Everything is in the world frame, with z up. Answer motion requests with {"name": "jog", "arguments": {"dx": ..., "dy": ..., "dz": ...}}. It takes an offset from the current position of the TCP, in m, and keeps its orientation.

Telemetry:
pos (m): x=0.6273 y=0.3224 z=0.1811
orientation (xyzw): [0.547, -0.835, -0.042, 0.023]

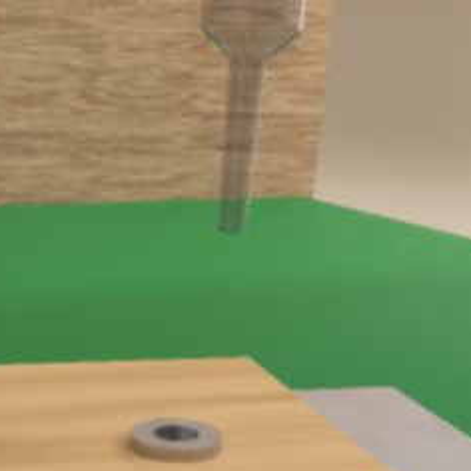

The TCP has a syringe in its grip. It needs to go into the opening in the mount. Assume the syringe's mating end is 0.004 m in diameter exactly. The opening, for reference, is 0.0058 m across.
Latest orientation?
[0.547, -0.835, -0.042, 0.023]
